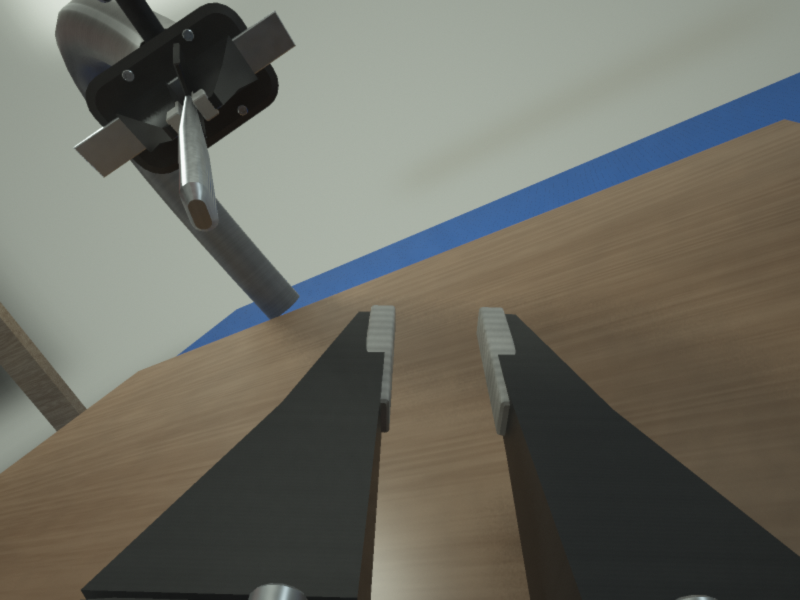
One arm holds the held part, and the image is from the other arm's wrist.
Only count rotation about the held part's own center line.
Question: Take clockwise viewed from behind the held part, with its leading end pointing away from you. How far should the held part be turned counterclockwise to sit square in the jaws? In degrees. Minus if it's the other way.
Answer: -21
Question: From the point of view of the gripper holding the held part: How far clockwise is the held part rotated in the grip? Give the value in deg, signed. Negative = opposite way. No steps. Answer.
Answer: -21
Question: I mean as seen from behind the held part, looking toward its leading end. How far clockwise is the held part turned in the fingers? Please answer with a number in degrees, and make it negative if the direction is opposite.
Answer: -21
